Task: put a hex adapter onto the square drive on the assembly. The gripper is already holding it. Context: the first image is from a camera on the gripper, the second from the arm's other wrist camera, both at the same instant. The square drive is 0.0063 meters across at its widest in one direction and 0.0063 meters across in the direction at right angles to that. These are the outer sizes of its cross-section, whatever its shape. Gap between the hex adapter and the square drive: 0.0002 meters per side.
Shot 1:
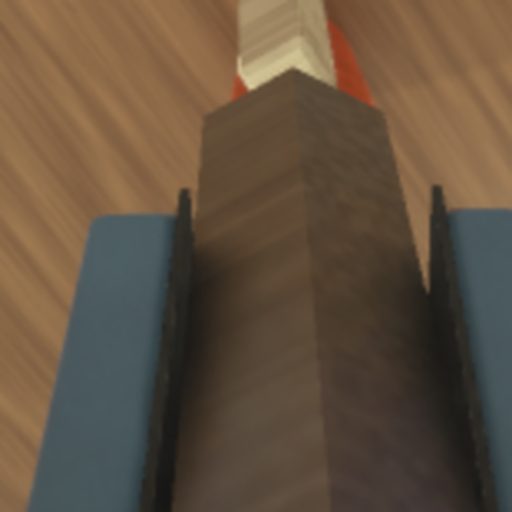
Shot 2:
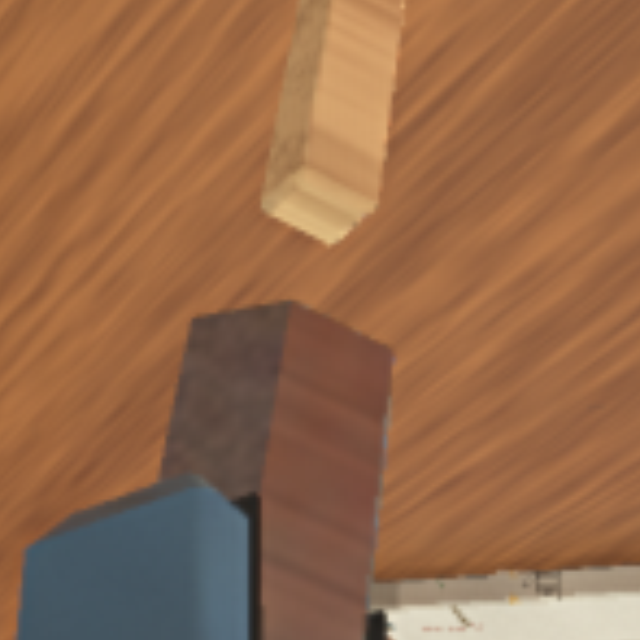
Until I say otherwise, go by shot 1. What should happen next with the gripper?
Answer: It's lined up and straight, so guide it straight on.
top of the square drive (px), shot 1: (288, 86)
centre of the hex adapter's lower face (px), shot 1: (294, 158)
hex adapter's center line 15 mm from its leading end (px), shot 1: (304, 300)
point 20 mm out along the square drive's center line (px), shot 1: (301, 238)
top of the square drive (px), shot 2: (317, 213)
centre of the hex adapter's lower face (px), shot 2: (292, 362)
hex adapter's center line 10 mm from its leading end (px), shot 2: (267, 519)
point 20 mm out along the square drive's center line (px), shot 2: (270, 502)
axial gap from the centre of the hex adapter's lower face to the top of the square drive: 0.0109 m
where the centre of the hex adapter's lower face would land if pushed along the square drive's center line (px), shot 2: (316, 214)
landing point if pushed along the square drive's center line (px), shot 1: (288, 84)

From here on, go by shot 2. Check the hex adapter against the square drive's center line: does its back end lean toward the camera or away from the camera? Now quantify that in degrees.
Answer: 0 deg
